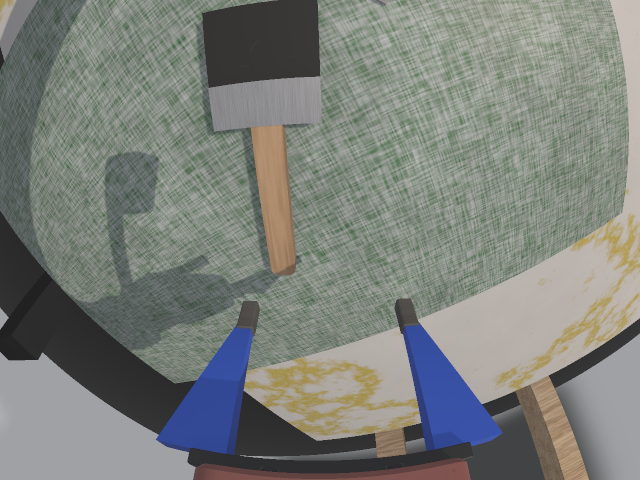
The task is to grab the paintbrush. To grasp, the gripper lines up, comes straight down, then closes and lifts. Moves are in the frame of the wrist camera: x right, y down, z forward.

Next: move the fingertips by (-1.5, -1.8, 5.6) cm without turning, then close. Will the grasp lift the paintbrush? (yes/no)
no

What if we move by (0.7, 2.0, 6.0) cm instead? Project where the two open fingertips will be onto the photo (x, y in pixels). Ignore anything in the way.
(287, 314) and (380, 312)

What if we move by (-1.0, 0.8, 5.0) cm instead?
(261, 299) and (360, 298)
